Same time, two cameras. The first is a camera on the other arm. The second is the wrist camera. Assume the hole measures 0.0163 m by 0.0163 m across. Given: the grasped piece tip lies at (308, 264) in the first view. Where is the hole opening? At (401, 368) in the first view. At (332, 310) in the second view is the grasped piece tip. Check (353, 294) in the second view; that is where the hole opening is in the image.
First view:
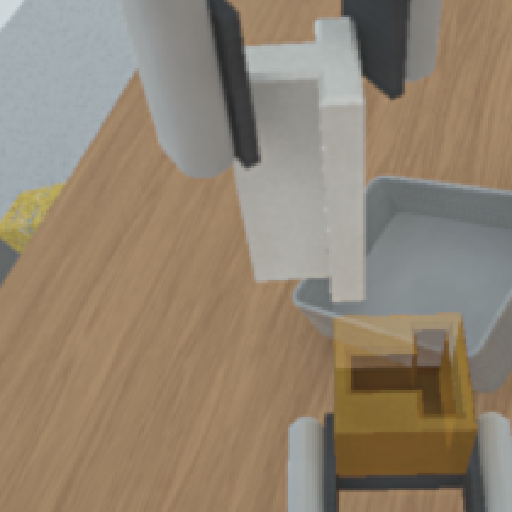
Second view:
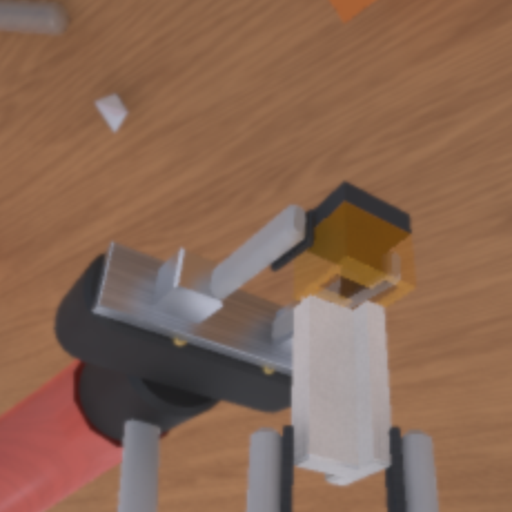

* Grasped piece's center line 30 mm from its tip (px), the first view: (292, 101)
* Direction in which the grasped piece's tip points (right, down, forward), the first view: [0.02, 0.58, 0.81]
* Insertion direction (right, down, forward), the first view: [0.02, 0.58, 0.81]
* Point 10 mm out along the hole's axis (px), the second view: (355, 328)
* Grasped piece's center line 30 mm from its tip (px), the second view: (334, 440)
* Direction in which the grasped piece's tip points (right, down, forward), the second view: [0.02, -0.86, 0.50]
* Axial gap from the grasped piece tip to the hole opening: 15.1 mm
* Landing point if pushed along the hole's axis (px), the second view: (331, 254)
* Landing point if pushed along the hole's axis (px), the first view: (313, 321)
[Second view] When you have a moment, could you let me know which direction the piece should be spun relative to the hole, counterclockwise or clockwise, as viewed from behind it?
Clockwise
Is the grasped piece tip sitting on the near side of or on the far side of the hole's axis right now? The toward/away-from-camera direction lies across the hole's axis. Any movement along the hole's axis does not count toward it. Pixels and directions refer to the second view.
Near side
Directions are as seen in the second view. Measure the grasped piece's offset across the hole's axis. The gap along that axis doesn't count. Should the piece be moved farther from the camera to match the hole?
Yes
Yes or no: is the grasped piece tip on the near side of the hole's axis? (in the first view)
No
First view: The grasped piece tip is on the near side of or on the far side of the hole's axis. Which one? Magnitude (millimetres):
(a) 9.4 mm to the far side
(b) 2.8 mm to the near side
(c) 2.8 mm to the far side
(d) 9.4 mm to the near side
a
